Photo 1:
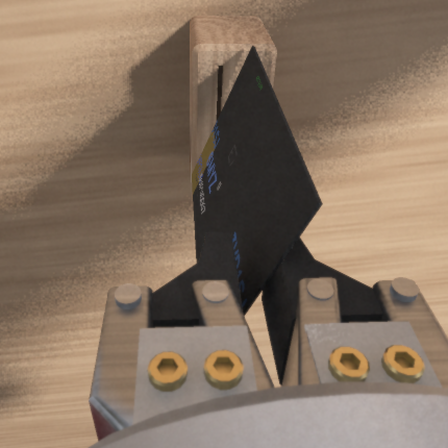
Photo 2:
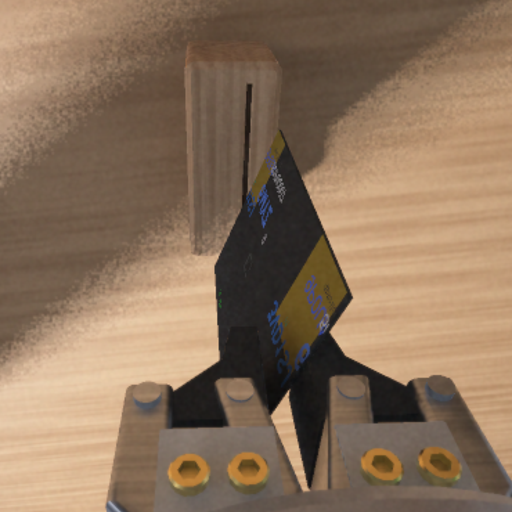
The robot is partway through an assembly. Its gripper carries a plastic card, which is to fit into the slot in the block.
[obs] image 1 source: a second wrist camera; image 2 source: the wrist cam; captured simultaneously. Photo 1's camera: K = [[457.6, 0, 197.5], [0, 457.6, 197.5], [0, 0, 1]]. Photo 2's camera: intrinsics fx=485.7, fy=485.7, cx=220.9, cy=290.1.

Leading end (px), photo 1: (220, 115)
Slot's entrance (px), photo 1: (217, 136)
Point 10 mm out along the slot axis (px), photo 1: (219, 149)
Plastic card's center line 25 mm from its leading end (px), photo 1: (226, 151)
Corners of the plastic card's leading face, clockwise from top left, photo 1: (250, 49), (252, 50), (194, 172), (192, 171)
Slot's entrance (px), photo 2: (246, 170)
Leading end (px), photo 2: (244, 203)
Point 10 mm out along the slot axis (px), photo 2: (248, 183)
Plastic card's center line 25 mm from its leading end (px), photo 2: (251, 241)
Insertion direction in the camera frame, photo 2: [-0.04, -0.59, 0.80]
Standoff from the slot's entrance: 3.6 mm
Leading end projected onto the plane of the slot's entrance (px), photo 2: (244, 199)
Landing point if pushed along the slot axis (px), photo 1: (219, 111)
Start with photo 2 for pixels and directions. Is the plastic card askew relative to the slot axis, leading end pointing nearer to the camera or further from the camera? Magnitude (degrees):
0°
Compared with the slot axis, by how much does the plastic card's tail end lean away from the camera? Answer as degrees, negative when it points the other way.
0
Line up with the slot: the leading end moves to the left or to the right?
Right
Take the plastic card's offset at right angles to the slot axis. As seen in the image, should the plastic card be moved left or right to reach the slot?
Right
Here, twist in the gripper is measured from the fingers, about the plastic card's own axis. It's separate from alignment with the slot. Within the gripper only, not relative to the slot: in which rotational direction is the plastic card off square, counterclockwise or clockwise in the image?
Clockwise
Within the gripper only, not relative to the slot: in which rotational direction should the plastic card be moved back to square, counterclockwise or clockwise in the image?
Counterclockwise
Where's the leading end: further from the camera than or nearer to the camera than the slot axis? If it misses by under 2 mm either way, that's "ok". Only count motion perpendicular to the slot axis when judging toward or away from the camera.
Further
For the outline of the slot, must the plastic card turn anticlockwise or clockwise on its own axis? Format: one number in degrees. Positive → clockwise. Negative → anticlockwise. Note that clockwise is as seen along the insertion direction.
-21
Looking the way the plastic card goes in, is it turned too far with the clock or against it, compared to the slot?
With it
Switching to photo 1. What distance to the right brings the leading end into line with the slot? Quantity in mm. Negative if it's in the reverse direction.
-2.1
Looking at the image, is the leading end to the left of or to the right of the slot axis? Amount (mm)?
2.1 mm right
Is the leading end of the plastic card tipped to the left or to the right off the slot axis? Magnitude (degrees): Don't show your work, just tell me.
0°
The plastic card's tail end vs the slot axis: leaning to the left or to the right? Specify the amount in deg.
0°
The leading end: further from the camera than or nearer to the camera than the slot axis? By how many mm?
10.1 mm nearer
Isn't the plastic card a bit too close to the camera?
Yes
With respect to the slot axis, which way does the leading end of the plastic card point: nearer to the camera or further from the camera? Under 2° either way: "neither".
neither
